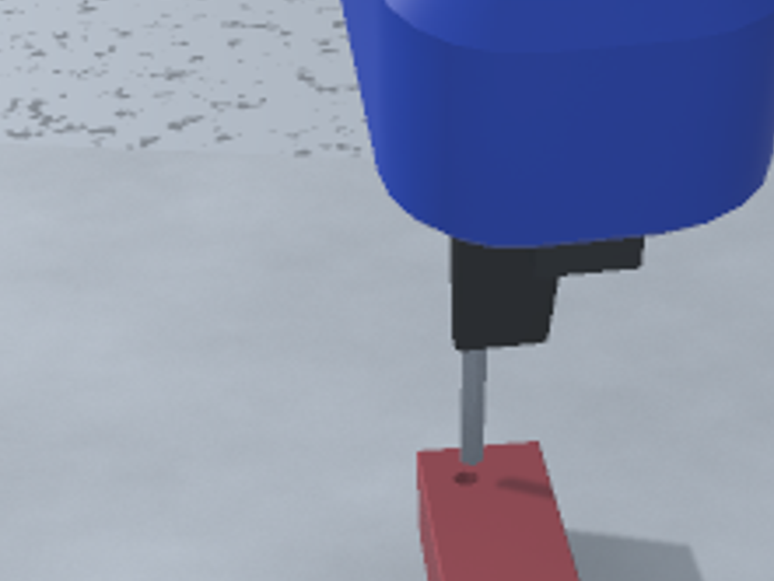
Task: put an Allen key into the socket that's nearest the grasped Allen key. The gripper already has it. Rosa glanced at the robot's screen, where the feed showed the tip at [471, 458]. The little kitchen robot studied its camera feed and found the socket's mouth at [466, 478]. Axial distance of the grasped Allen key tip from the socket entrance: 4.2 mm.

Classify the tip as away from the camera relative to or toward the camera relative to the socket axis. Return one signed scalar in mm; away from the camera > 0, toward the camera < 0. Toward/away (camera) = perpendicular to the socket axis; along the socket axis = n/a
0.2

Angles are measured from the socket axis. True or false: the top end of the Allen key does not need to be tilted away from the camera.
False

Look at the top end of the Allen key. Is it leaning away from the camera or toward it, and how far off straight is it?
Toward the camera, 17 degrees

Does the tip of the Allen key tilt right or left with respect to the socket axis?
left

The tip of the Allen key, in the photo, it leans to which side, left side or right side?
left

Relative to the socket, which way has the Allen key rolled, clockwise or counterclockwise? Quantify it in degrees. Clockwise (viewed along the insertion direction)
Unclear from this view: probably between 34° clockwise and 31° counterclockwise. I'd look again from closer, or from another side.
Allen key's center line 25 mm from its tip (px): [474, 359]
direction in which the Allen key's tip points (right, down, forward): [0.02, 0.65, 0.76]
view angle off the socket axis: 60°
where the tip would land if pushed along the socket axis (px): [471, 477]
